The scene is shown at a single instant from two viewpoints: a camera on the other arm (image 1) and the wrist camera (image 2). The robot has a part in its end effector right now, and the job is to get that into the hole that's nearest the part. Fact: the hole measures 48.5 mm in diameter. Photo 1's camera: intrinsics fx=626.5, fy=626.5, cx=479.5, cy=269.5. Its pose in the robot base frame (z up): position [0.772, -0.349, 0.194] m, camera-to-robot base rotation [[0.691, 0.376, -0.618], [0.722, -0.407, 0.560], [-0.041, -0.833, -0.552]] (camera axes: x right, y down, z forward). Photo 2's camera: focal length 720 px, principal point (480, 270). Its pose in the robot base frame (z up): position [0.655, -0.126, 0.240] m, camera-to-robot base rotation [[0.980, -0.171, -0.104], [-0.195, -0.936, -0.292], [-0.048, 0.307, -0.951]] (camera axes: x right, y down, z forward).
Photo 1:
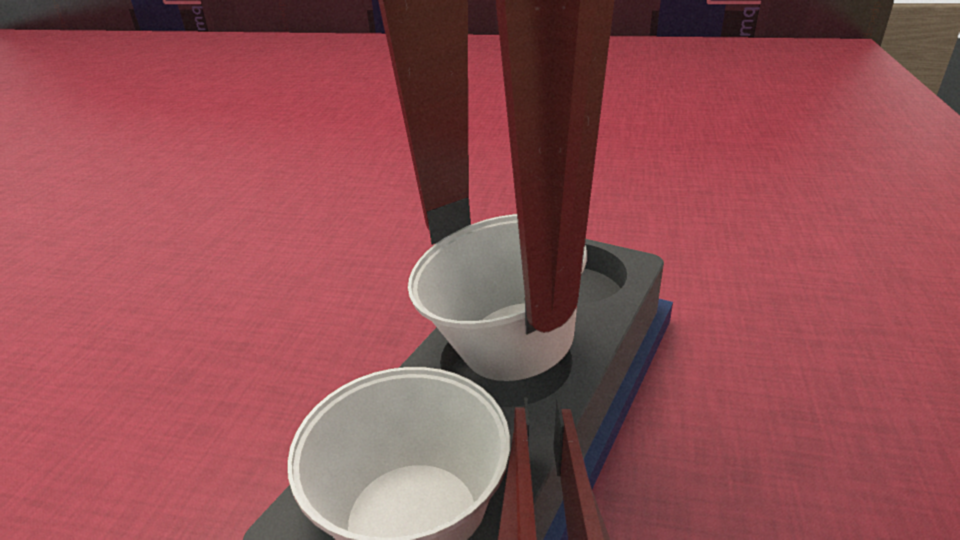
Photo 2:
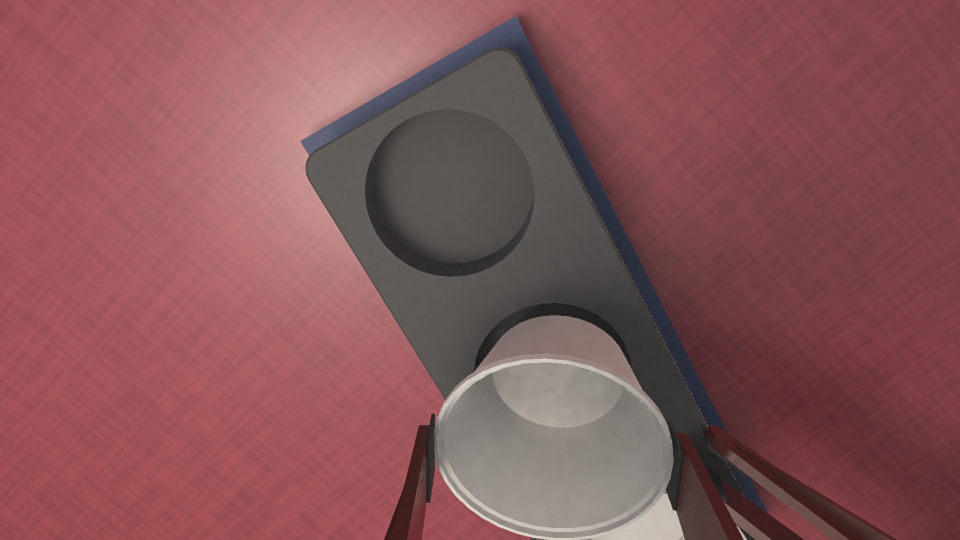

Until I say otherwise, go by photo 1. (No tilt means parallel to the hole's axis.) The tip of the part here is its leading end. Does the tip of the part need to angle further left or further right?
Further left
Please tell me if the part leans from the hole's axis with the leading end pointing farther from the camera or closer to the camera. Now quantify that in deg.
1.3° farther
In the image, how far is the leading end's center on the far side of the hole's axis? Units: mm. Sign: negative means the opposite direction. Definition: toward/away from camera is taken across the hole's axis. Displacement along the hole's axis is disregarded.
+1.8
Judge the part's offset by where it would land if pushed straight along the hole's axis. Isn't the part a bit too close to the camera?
No
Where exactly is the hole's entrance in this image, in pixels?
(505, 358)
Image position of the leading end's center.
(517, 339)
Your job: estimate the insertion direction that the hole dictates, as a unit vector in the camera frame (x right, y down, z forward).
[0.04, 0.83, 0.55]
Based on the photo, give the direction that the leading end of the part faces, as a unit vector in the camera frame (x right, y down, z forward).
[0.25, 0.80, 0.55]
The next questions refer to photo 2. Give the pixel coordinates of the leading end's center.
(557, 374)
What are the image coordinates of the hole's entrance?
(552, 377)
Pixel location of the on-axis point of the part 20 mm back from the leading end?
(553, 418)
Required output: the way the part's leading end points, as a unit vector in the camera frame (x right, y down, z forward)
[0.15, -0.48, 0.87]
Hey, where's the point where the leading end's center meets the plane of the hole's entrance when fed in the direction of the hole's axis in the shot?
(556, 363)
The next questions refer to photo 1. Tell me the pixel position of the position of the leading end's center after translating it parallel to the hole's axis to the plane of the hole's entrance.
(518, 355)
